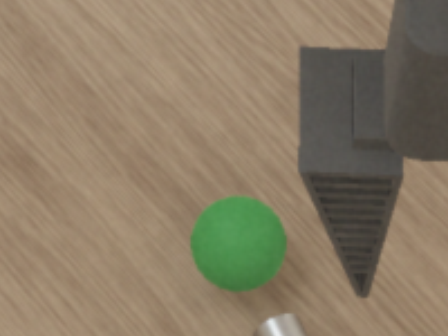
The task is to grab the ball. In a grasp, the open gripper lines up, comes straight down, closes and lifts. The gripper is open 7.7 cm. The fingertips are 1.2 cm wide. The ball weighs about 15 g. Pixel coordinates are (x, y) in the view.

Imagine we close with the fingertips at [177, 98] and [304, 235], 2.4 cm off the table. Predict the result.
A finger catches its edge, and pushes it aside.
